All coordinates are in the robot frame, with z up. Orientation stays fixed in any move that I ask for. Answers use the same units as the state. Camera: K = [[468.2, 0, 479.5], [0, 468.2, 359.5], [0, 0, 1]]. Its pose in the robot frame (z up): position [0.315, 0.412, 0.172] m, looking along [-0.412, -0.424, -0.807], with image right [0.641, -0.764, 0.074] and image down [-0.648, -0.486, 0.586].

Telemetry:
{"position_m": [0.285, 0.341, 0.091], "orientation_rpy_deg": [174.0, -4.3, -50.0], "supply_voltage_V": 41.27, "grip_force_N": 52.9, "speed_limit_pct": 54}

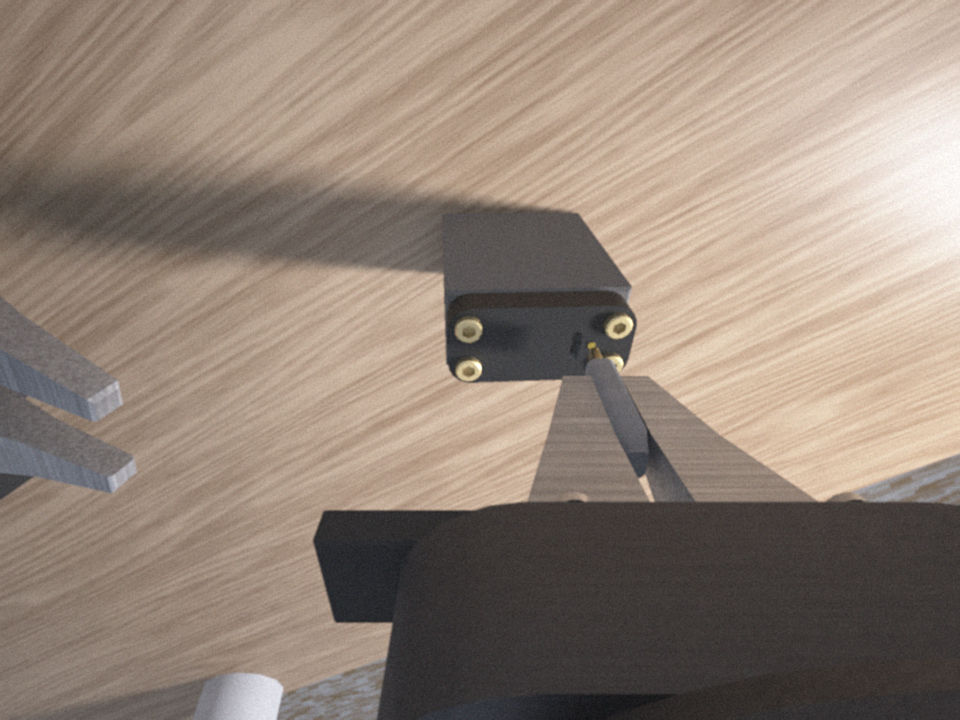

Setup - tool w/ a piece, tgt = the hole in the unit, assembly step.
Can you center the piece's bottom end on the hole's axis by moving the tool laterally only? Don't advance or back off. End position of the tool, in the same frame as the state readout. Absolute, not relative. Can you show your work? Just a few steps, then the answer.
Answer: Now at [0.285, 0.341, 0.091]
Move by [-0.002, 0.001, 0.000]
x: 0.285 - 0.002 = 0.283
y: 0.341 + 0.001 = 0.342
z: 0.091 + 0.000 = 0.091
Answer: [0.283, 0.342, 0.091]
